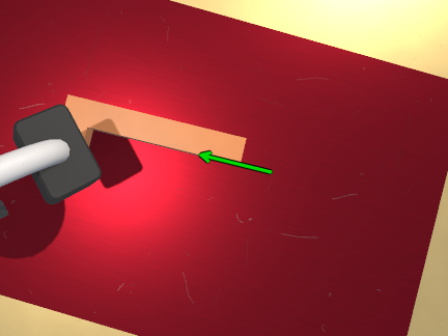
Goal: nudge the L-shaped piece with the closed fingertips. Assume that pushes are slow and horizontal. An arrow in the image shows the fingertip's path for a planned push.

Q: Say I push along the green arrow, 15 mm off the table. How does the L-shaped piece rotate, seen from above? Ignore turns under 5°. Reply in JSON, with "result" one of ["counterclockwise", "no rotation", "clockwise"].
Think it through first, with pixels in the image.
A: The push goes from (270, 172) to (201, 154).
In the image, it goes mostly left.
The center of mass is at (132, 137).
The push's line passes through the center of mass.
Pushing left, through the center of mass, slides it with almost no turn.
Answer: {"result": "no rotation"}
